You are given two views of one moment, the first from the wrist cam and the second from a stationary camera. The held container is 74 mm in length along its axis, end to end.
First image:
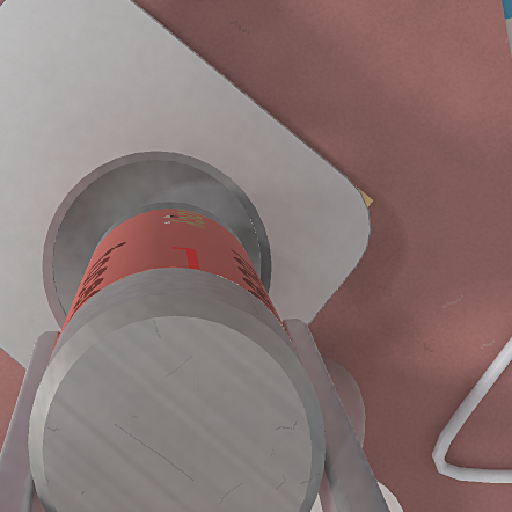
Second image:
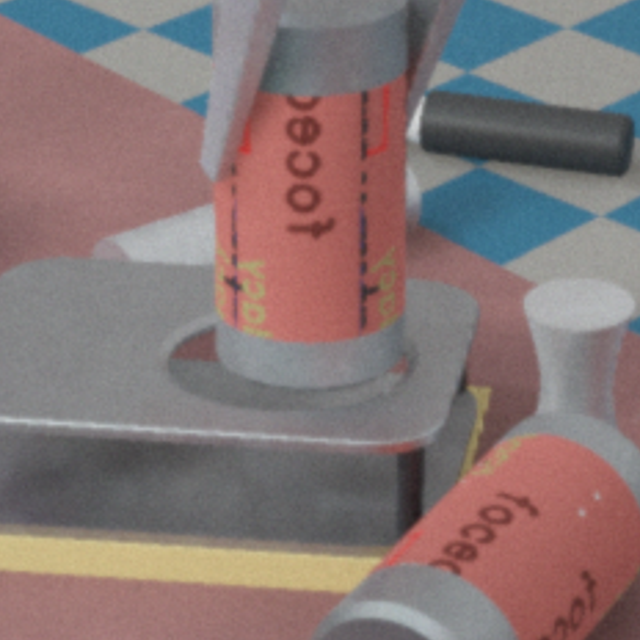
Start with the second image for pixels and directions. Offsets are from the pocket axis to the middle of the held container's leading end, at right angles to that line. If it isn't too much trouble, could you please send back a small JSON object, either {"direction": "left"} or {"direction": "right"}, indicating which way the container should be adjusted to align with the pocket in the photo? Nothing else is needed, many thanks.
{"direction": "left"}

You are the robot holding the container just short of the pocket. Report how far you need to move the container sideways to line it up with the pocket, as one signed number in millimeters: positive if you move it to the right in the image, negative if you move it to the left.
-4.2 mm

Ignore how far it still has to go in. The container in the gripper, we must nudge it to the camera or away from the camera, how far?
Away from the camera, 1.6 mm.

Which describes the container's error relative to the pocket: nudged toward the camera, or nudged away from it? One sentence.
It's nudged toward the camera.

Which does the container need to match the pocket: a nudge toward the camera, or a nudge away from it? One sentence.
It needs a nudge away from the camera.
